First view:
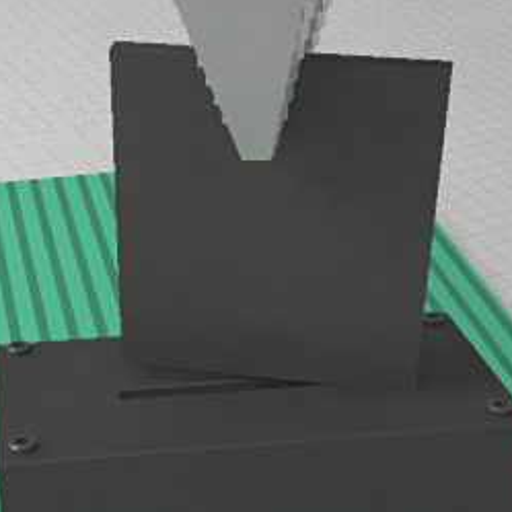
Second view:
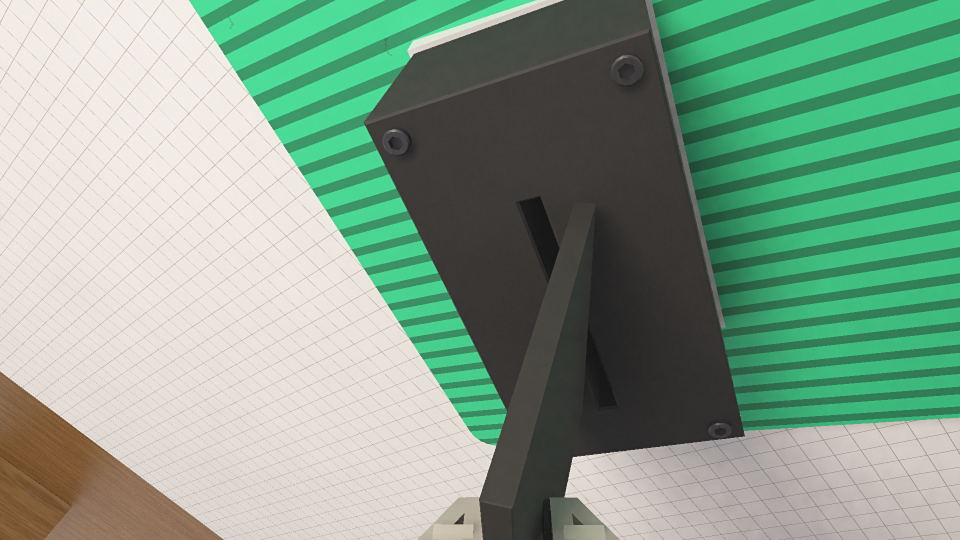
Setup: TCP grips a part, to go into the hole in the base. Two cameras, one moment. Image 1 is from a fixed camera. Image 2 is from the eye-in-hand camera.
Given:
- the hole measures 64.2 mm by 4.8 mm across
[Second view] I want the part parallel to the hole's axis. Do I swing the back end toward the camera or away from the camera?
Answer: Toward
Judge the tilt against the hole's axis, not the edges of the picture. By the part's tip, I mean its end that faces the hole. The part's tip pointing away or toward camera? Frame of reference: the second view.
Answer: toward
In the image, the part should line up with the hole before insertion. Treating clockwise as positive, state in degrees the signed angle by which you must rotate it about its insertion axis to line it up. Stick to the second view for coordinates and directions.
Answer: -18.6°
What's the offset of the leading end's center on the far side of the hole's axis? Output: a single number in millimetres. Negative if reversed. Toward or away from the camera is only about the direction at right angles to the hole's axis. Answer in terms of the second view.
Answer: -0.5
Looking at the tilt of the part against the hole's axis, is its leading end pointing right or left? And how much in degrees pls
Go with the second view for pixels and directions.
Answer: Right, 7.5°
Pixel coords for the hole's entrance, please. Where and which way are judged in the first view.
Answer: [267, 382]
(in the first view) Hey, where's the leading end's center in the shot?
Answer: [266, 372]
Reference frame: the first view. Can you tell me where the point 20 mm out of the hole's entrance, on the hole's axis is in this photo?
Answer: [268, 296]
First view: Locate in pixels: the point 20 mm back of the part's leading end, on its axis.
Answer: [269, 292]
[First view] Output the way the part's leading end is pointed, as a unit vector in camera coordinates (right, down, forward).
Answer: [0.01, 0.81, 0.59]
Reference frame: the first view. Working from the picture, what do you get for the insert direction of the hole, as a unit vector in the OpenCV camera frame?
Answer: [0.02, 0.88, 0.47]
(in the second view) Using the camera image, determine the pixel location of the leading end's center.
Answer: [579, 318]
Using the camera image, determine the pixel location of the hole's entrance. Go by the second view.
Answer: [572, 315]
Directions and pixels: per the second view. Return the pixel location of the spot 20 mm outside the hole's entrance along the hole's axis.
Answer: [569, 375]
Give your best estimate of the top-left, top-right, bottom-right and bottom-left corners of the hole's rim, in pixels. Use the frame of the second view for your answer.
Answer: [518, 203], [540, 198], [617, 406], [599, 409]
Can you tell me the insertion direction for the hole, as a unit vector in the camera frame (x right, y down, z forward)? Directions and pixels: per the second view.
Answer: [0.15, -0.58, 0.80]
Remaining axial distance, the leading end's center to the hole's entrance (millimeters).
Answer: 1.7 mm
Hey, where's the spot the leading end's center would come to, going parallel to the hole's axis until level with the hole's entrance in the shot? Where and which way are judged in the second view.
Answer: [579, 314]
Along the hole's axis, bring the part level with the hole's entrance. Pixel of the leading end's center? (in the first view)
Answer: [266, 379]
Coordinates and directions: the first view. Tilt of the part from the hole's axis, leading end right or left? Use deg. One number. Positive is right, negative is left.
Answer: -1.3
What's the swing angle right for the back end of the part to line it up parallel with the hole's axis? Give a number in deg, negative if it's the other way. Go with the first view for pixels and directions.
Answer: -1.3
